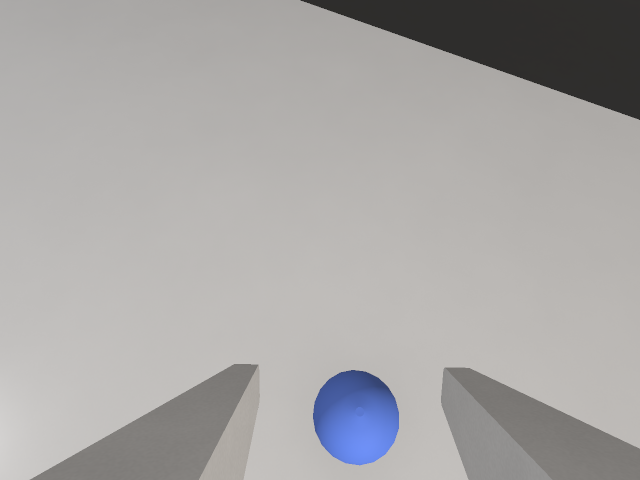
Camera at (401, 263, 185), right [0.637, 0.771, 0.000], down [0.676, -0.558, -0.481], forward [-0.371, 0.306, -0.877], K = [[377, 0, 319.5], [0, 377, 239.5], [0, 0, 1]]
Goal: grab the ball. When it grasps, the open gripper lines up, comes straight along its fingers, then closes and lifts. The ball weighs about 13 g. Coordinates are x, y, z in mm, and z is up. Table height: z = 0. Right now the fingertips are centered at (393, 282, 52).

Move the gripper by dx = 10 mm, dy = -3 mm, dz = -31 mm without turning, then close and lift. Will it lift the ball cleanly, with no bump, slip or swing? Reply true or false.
true
